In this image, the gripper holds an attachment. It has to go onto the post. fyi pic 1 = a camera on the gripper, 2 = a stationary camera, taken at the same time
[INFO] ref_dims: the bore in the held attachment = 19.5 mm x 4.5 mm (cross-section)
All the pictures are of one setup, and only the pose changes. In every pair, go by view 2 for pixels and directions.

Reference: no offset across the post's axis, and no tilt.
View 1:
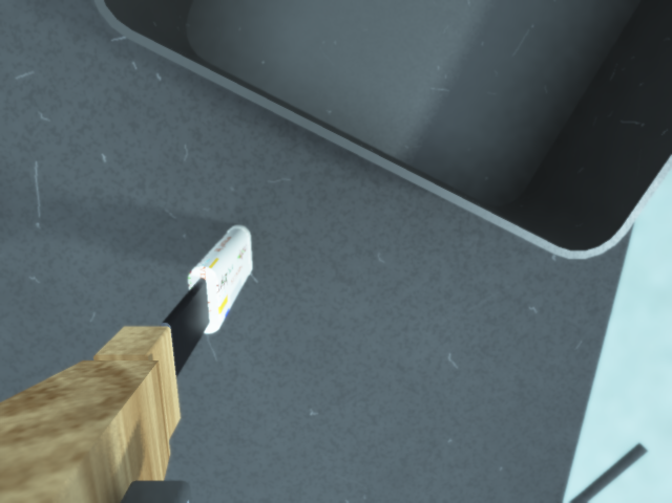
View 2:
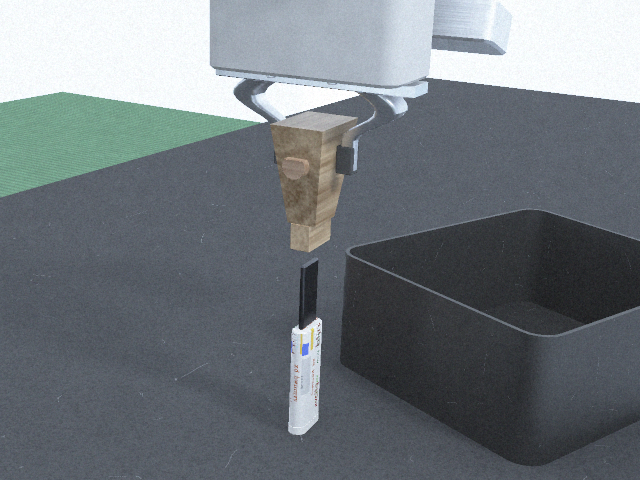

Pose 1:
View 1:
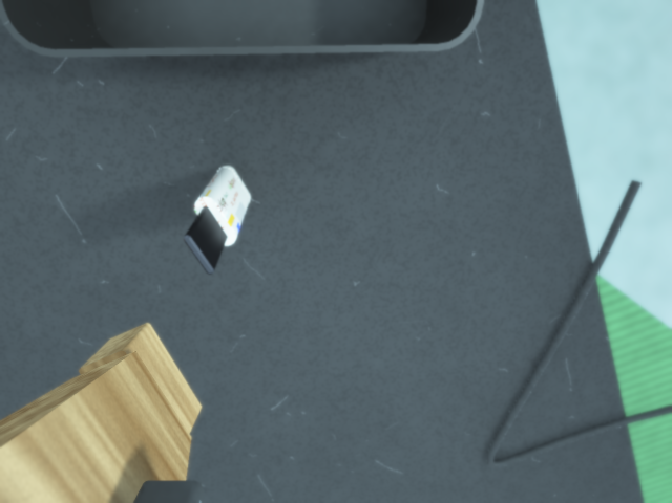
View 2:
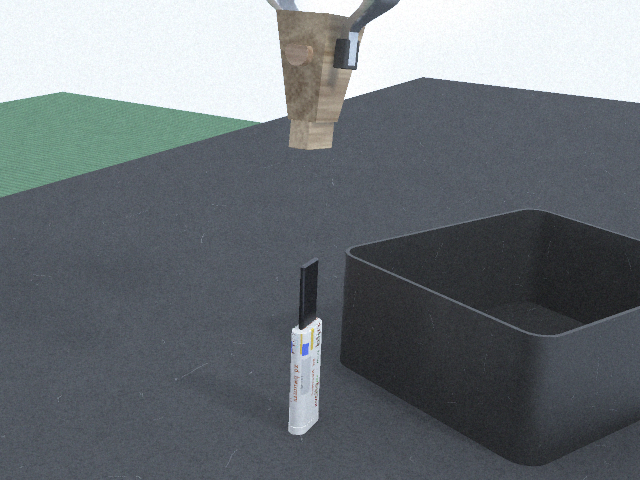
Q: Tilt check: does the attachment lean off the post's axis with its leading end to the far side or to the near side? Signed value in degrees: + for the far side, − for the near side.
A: -7
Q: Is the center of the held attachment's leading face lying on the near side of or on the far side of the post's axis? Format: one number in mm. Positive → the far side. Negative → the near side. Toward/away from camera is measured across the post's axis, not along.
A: -4.3
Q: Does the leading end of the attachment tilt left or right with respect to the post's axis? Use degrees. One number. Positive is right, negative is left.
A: -3
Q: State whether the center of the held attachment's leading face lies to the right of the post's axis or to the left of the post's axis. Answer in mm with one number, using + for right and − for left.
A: -1.9
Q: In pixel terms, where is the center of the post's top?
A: x=309, y=261
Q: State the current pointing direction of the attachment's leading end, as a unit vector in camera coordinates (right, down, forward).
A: [-0.09, 0.98, 0.19]

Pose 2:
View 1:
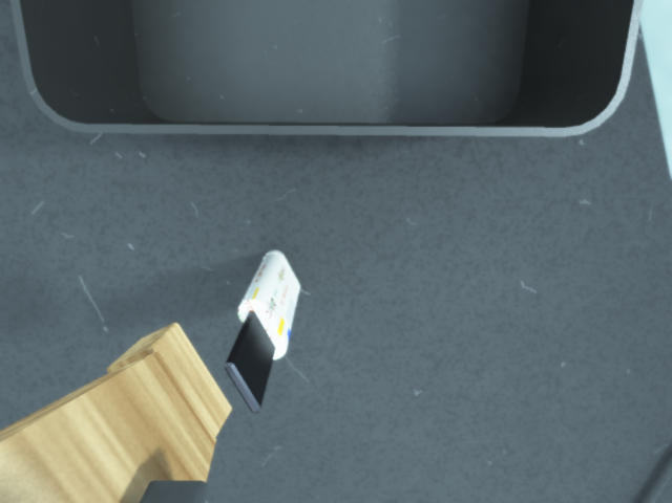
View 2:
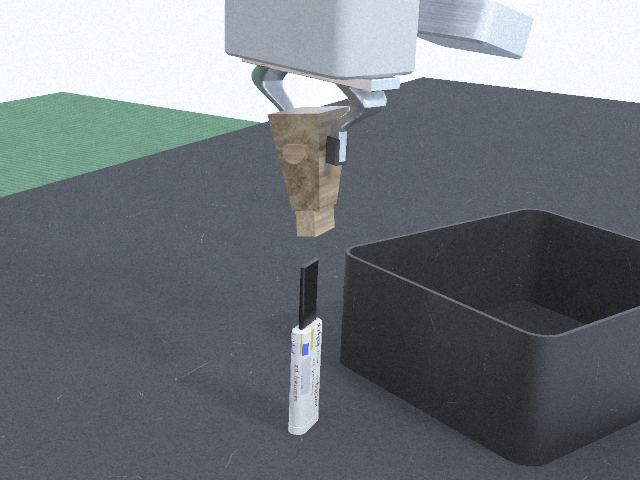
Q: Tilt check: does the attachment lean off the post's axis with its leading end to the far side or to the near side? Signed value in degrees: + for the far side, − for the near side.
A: -6
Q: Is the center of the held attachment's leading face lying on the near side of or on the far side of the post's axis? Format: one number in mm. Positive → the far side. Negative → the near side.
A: +16.0
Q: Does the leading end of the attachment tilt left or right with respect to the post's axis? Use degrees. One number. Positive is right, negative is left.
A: +5
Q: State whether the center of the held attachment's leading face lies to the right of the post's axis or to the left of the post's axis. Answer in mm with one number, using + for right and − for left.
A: +2.9
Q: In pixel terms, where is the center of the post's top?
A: x=309, y=261
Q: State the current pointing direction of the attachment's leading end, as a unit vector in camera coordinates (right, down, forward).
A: [0.05, 0.98, 0.21]

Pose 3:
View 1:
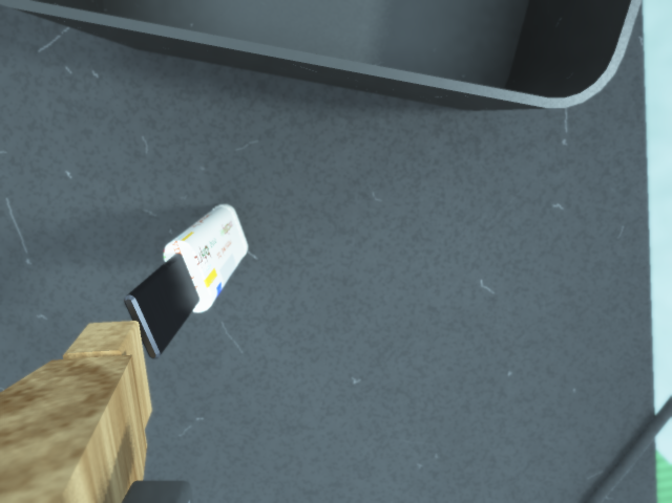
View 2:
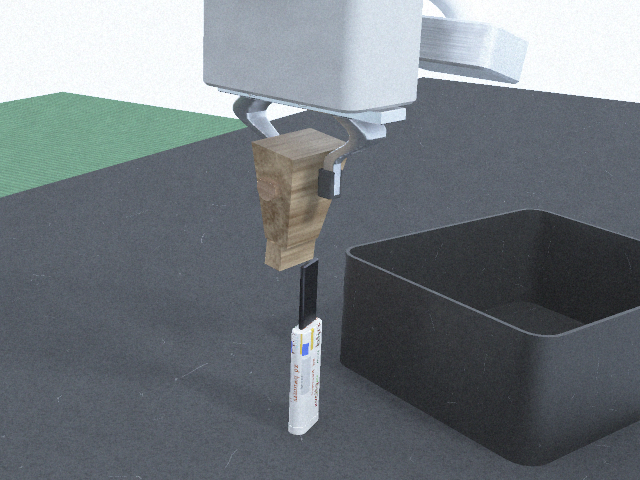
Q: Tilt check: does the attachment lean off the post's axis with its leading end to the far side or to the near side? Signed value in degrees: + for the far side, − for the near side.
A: +7
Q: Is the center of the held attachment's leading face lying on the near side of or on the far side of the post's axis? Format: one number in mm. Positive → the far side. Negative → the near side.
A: -3.9
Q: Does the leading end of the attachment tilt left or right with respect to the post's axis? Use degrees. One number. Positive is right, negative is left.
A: -4
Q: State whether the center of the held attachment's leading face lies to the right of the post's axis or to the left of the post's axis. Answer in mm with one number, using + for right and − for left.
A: -11.1
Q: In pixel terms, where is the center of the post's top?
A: x=309, y=261
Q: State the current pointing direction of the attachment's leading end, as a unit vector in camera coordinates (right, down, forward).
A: [-0.11, 0.90, 0.42]

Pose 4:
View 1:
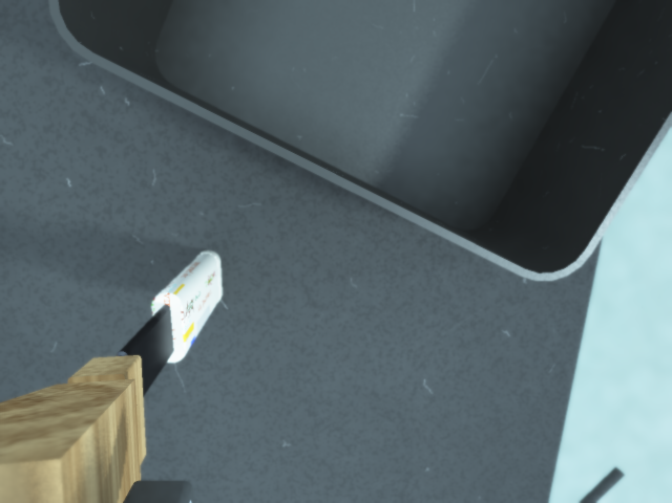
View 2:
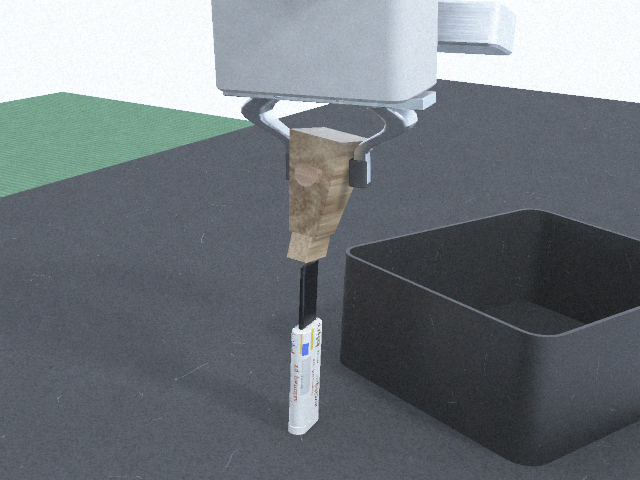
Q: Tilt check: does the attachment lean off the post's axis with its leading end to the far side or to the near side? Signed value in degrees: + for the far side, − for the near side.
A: -5
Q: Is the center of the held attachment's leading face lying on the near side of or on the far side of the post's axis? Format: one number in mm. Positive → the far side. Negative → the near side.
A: -3.7
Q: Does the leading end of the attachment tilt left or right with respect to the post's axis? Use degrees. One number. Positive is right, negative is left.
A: -9
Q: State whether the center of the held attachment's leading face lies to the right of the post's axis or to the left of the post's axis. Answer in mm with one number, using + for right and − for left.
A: -1.7
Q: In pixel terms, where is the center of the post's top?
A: x=309, y=261
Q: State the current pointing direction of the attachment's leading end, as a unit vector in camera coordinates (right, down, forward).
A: [-0.20, 0.95, 0.22]
